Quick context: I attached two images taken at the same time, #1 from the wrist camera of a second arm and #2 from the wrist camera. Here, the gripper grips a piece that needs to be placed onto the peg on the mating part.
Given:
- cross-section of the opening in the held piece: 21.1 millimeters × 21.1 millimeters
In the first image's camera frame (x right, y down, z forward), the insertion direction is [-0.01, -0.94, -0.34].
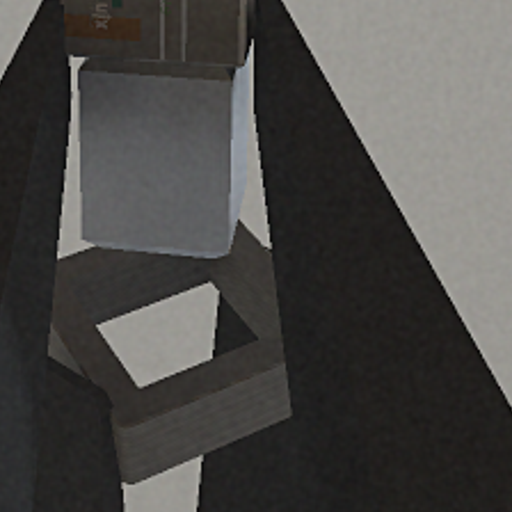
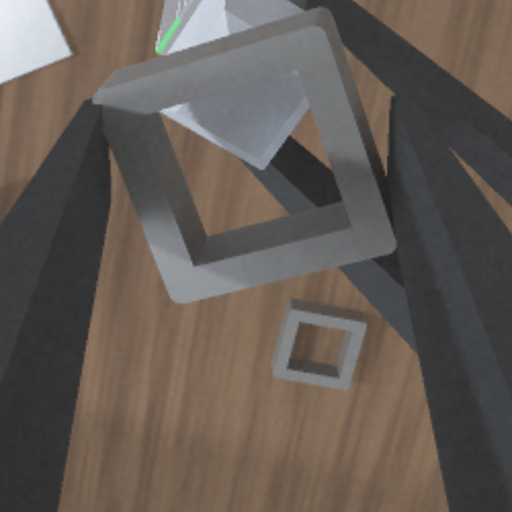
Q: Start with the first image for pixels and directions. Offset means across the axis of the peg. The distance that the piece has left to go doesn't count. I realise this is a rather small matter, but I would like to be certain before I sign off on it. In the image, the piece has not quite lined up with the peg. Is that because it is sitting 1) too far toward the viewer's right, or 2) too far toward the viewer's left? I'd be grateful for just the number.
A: 1

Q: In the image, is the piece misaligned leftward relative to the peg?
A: No

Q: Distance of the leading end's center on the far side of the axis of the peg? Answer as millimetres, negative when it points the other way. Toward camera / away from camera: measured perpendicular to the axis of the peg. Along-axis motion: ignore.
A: -2.8

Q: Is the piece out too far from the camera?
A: No

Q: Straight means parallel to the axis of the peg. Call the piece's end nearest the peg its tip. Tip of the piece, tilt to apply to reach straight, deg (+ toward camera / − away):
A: -9.8°

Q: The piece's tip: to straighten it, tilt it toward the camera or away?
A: Away, by 9.8°.

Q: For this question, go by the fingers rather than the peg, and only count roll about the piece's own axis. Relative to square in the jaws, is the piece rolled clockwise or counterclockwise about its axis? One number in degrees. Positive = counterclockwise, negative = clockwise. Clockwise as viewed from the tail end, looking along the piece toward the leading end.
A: +18.8

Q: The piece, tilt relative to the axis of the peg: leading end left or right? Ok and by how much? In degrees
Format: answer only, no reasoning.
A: 2.4° left

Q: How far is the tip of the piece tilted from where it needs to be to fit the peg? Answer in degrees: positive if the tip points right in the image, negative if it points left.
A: -2.4°

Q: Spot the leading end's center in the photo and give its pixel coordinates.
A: (176, 302)

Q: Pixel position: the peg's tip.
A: (167, 225)

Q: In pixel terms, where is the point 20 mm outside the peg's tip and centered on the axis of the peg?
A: (166, 362)

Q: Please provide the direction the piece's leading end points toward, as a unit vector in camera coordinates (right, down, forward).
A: [-0.06, -0.87, -0.49]

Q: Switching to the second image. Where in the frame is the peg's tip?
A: (244, 98)

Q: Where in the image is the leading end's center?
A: (254, 145)

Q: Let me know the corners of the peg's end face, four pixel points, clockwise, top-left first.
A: (229, 34), (313, 84), (259, 159), (176, 112)

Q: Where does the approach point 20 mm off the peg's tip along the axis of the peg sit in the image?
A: (244, 163)

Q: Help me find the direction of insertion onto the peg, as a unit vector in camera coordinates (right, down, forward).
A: [0.04, -0.41, 0.91]

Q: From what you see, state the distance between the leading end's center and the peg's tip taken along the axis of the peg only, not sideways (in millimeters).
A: 9.2

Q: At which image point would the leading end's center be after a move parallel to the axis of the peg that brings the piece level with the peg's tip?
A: (253, 117)

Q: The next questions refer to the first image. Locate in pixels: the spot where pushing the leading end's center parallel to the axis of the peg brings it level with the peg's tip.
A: (177, 237)
